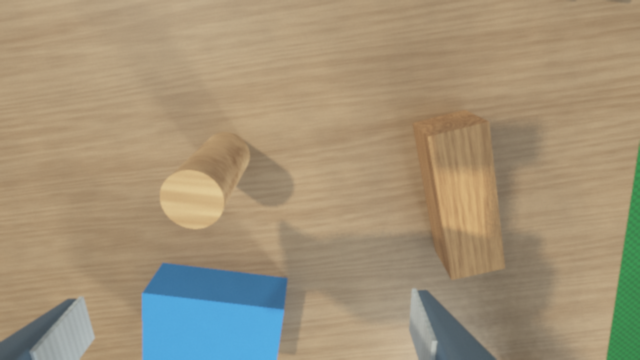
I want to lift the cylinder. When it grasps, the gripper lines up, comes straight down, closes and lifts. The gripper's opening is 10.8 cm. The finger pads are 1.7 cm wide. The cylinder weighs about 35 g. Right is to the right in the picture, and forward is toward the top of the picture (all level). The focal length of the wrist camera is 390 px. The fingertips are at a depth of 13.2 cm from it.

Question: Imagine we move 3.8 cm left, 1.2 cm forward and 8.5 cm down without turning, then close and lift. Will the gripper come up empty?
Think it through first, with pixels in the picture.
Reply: Open fingertips: [99, 191] and [304, 187]
Their height above the table: 6.1 cm
Way in: clear.
The fingers overlap it by 1.8 cm from their tips.
Width at the pads: 3.0 cm
Once gripped, the pads press on it head-on.
Weight: about 35 g
Center of mass: [212, 173], 0.2 cm horizontally from the middle of where it's gripped
The pads can hold that.
Answer: No

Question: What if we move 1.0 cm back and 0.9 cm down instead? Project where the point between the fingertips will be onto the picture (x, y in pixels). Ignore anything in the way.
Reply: [255, 320]

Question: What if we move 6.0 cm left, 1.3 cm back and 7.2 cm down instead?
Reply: [157, 242]

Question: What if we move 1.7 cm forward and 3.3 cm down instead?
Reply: [261, 225]

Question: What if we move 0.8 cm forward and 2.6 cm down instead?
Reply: [259, 252]
